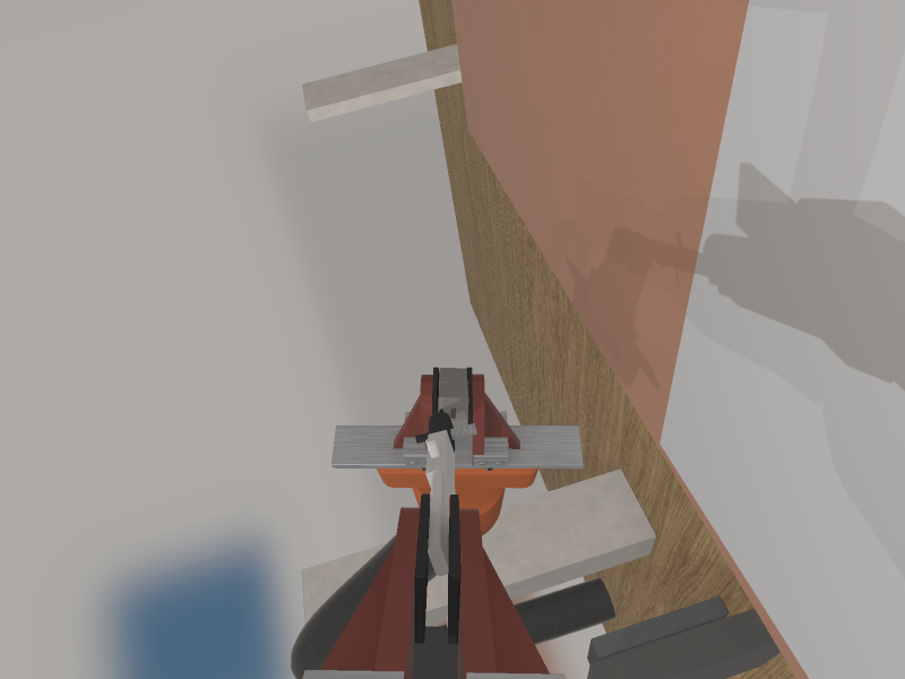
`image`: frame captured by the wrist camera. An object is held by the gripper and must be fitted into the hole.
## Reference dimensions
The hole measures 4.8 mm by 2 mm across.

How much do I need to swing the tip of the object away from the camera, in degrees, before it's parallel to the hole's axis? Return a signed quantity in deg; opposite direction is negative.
-5

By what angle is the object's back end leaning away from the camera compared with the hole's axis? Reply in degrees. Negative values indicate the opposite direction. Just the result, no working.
-5

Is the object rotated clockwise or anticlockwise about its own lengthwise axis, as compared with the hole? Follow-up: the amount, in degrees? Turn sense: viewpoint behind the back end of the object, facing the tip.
Unclear from this view: probably between 4° anticlockwise and 32° anticlockwise. A closer look or another angle would help.

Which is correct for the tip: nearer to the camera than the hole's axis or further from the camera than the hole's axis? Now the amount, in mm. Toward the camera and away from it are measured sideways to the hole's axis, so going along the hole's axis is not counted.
nearer, 0.4 mm

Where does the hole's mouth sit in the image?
(453, 413)

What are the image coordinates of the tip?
(442, 413)

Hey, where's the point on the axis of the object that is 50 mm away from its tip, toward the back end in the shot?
(440, 493)

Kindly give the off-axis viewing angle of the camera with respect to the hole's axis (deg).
33°

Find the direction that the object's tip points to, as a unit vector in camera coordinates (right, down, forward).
[-0.01, -0.35, 0.94]

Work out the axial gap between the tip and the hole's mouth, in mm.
0.5 mm

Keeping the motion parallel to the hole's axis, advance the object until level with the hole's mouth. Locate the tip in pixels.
(442, 412)

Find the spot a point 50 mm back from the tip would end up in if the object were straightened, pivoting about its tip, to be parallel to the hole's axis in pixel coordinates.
(440, 505)

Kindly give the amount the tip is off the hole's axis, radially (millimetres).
4.2 mm
